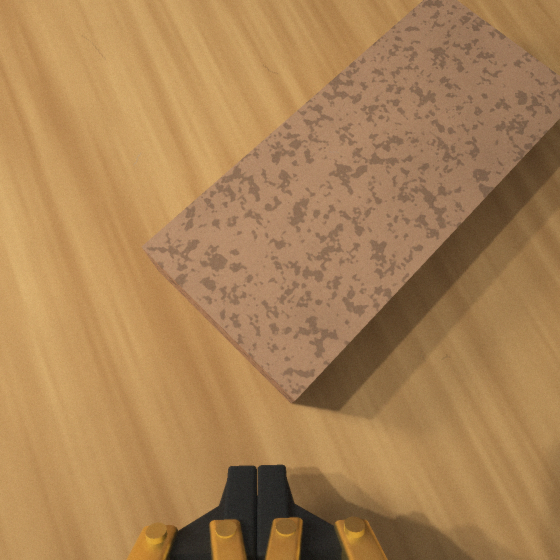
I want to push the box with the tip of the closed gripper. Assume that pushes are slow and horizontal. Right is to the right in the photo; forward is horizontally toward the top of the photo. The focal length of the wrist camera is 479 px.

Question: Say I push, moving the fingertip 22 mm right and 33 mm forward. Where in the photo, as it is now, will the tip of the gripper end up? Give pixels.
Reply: (336, 361)

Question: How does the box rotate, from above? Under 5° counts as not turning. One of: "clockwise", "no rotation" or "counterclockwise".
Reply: no rotation
